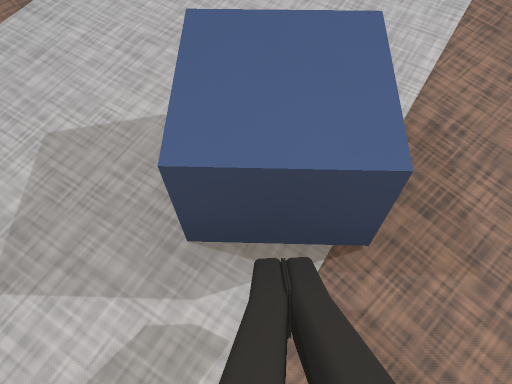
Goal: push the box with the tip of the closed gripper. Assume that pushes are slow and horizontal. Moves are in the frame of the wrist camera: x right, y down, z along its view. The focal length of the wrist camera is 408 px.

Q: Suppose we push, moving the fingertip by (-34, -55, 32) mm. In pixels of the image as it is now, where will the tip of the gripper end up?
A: (202, 140)

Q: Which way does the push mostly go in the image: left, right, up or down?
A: up

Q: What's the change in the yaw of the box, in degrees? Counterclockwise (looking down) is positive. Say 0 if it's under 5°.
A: -35
